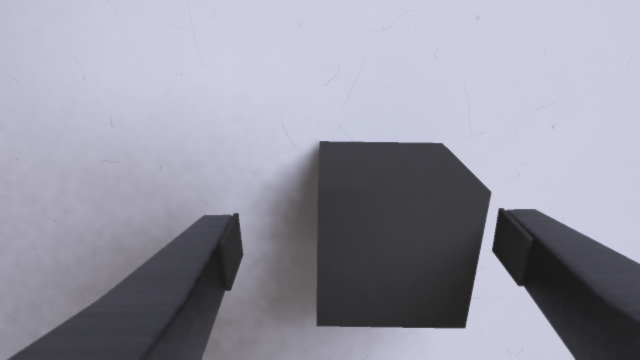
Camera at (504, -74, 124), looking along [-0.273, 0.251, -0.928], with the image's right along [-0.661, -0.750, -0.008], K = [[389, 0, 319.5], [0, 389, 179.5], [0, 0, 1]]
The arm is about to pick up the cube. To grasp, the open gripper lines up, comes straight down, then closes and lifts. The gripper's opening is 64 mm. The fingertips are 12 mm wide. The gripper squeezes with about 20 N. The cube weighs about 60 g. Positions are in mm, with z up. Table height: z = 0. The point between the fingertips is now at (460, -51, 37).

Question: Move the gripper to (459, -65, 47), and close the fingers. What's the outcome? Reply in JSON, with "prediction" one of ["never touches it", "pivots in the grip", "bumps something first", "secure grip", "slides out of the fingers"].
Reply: {"prediction": "never touches it"}

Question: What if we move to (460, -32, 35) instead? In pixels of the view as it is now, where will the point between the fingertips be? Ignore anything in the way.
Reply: (313, 267)

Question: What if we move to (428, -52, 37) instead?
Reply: (442, 306)

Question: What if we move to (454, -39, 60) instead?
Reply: (354, 335)

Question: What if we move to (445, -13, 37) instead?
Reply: (298, 342)

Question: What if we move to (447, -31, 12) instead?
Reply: (337, 254)
